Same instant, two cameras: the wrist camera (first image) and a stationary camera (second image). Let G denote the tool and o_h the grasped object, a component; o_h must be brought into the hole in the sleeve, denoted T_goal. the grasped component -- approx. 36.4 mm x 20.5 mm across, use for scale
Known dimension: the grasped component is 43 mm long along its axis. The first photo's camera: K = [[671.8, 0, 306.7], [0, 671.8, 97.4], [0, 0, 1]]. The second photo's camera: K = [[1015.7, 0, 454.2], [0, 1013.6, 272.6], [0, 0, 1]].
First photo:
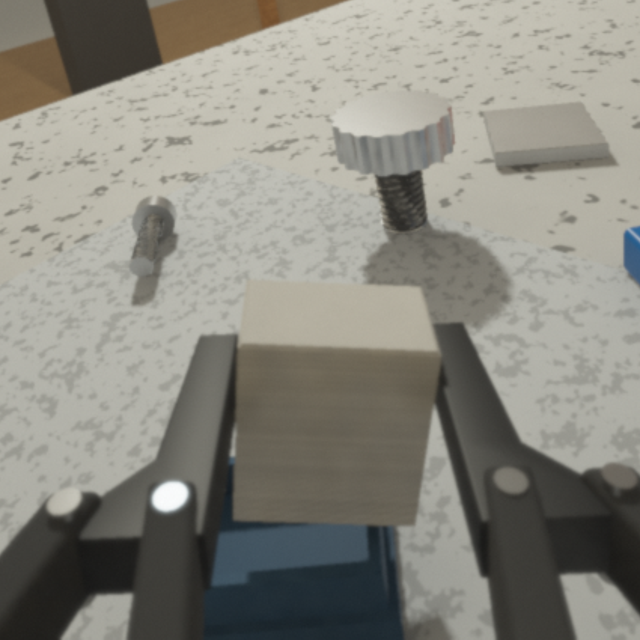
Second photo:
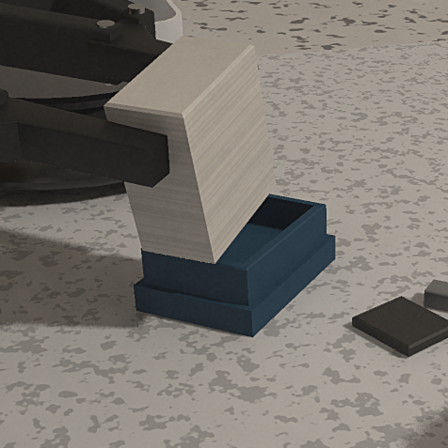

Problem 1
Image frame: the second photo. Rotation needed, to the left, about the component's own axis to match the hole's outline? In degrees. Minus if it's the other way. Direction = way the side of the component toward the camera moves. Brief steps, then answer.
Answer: Across its lower end, its midline runs from (180, 212) to (245, 224)
Matched to the hole, that would run from (181, 212) to (244, 224)
So it's rolled about 2° to the right
Answer: 2
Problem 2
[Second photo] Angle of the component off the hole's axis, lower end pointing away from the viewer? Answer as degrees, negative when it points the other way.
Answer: 11
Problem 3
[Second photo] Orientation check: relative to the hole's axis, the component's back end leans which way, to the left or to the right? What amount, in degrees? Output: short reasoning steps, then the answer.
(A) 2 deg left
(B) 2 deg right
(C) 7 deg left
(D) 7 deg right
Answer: Lower end at (212, 218)
30 mm back along its center line: (191, 120)
If it were straight, that would be at (205, 109)
The difference has a component of 14.0 px to the left
At about 4.12 px/mm, that's 14.0 / 4.12 = 3.4 mm
Its back end leans asin(3.4 / 30) = 7° that way, so its lower end points to the right
Answer: C
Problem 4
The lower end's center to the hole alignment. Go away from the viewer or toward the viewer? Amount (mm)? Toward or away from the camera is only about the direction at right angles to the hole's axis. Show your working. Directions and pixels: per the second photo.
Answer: The second photo: lower end at (212, 218), hole at (238, 224)
The first photo: lower end at (322, 481), hole at (269, 510)
Let g be the gap along the axis, d the offset away from the second photo's camera, and s the offset to the right in the second photo
s ≈ -6.9 mm
In the second photo it looks 1.8 mm out along the axis: 0.91 g + 0.41 d + 0.01 s = 1.8
In the first photo it looks 12.4 mm across the axis (right is positive): -0.97 d - 0.24 s = 12.4
Solving: g = 7.0 mm, d = -11.1 mm
Answer: Away, 11.1 mm
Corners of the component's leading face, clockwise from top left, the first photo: (244, 441), (398, 447), (410, 525), (236, 519)
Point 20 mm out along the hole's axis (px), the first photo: (251, 440)
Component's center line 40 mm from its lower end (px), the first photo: (336, 326)
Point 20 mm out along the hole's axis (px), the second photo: (235, 157)
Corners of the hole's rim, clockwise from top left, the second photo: (154, 245), (235, 190), (314, 205), (242, 263)
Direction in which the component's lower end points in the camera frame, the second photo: [0.02, 0.78, 0.63]
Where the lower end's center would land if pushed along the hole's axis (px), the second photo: (213, 242)
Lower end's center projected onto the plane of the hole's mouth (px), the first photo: (327, 504)
